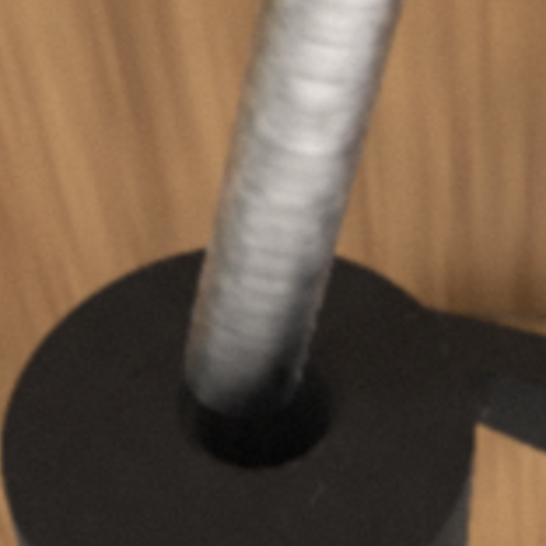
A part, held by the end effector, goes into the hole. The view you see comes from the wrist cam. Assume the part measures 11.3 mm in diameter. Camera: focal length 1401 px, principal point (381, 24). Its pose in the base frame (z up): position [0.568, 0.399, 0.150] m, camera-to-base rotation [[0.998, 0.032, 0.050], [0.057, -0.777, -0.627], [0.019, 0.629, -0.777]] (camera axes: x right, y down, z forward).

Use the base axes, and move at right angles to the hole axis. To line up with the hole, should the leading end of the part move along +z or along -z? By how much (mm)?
+z, 0.4 mm

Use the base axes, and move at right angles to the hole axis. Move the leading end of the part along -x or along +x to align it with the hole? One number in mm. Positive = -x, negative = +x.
-1.9

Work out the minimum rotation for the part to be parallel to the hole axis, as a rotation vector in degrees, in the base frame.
[2, 1, 12]

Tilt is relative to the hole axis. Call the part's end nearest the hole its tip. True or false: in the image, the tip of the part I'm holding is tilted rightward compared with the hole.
False

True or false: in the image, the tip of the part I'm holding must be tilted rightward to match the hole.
True

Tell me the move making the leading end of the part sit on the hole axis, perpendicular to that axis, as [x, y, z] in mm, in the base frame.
[1.9, 0.1, 0.4]

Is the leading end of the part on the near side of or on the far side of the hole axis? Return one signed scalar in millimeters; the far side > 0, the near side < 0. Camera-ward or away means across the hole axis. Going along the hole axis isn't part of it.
0.6

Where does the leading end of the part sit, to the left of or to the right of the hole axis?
Left

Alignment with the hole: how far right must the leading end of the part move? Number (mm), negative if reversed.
1.9

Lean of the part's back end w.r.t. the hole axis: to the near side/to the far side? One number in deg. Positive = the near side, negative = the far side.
-1

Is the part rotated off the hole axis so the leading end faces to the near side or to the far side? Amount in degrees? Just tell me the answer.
Near side, 1°

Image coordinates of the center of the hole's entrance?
(261, 400)

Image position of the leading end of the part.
(240, 375)

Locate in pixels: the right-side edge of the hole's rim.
(333, 393)

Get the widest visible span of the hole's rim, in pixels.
146 px

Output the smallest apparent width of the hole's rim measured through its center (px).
117 px

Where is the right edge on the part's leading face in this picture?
(289, 377)

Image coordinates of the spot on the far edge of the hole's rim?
(256, 344)

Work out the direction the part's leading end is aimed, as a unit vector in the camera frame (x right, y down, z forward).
[-0.22, 0.81, 0.55]

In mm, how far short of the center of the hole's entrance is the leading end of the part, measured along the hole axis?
3.5 mm

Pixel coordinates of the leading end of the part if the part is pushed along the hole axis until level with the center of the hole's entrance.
(242, 398)

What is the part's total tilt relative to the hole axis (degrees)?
13°
